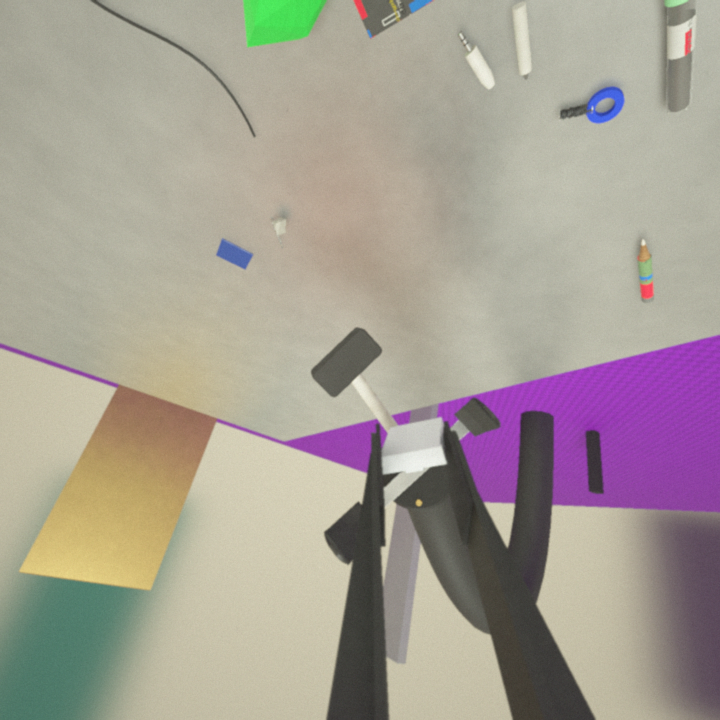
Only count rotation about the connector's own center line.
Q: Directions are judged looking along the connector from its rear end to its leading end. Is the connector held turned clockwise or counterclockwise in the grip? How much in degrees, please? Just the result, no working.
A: Counterclockwise, 15 degrees
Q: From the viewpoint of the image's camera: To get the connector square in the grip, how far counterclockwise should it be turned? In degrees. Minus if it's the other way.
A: -15
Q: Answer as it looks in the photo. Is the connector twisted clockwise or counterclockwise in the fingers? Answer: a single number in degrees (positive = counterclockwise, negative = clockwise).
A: 15
